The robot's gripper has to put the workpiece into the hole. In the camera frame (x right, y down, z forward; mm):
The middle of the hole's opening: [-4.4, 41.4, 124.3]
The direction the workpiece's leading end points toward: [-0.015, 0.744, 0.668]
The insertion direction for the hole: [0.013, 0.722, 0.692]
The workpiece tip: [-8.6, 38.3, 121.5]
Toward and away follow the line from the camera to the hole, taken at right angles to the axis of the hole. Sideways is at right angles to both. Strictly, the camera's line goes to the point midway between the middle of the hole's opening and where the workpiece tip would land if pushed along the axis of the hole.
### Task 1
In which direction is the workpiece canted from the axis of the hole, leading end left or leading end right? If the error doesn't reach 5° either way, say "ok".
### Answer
ok
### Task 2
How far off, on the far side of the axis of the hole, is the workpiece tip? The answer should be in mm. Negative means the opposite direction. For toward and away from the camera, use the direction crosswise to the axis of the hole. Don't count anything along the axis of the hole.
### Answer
+1
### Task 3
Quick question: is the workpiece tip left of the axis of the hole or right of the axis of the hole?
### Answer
Left
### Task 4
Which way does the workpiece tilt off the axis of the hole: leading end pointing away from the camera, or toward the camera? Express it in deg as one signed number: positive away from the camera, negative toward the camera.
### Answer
-2
